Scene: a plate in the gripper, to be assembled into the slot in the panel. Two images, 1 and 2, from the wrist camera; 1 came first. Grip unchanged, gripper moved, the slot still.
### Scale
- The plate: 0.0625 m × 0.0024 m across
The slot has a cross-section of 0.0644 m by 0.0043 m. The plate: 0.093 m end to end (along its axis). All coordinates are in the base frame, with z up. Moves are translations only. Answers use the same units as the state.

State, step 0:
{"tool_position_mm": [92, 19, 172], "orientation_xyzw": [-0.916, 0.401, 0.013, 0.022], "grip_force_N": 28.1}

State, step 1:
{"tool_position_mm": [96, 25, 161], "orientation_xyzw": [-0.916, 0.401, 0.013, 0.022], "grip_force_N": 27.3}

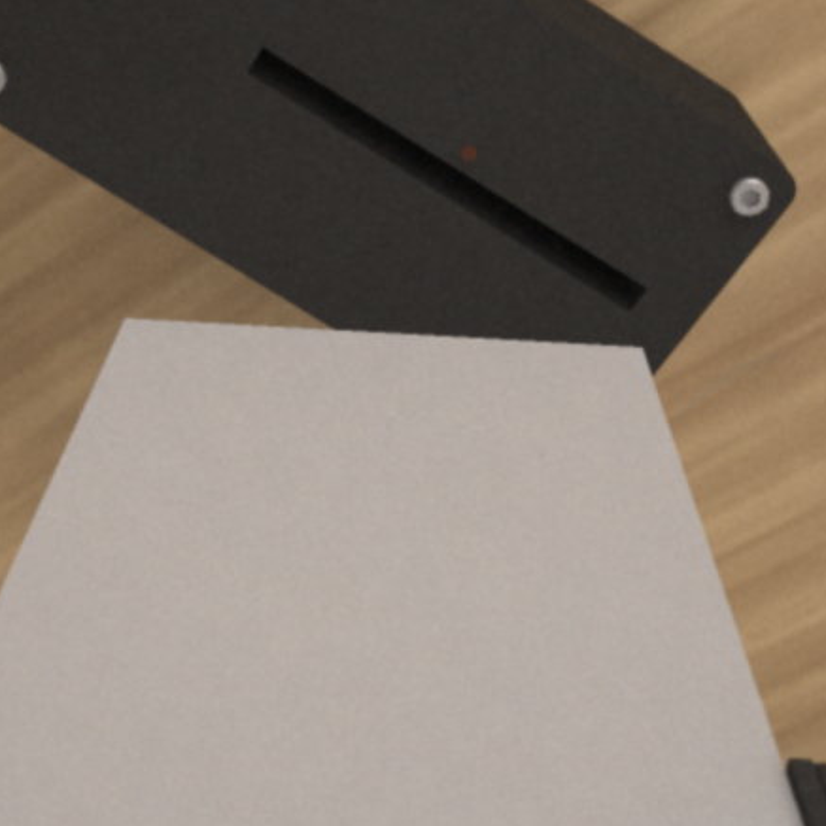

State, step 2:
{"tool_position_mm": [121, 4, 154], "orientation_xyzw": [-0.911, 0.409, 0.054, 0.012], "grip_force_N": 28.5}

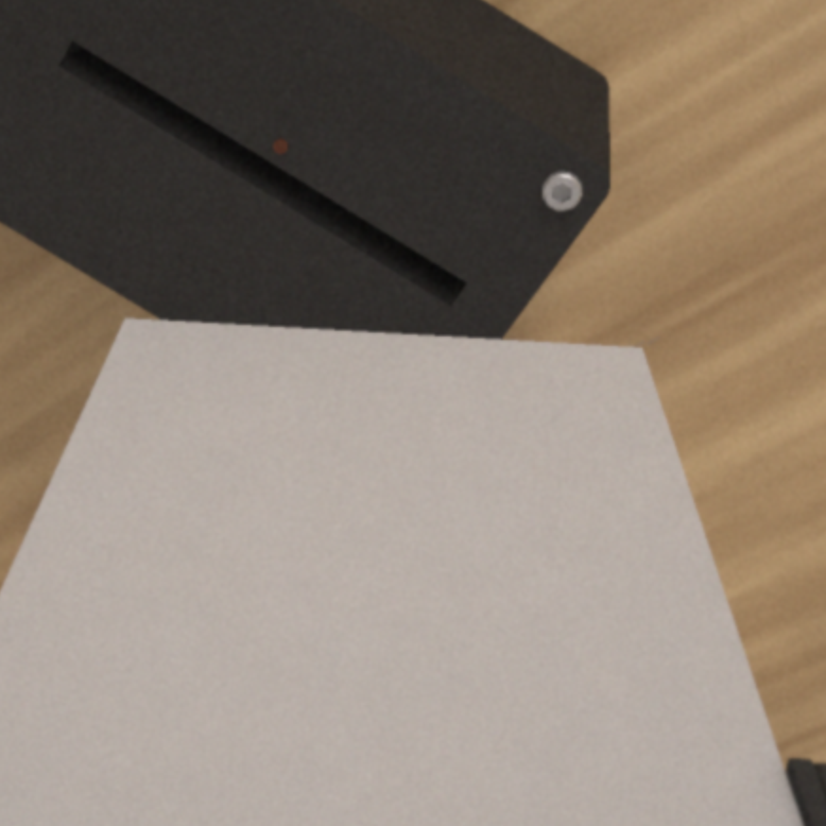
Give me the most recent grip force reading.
28.5 N

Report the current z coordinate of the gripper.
154 mm

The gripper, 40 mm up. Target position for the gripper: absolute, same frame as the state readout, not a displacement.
[121, 4, 194]
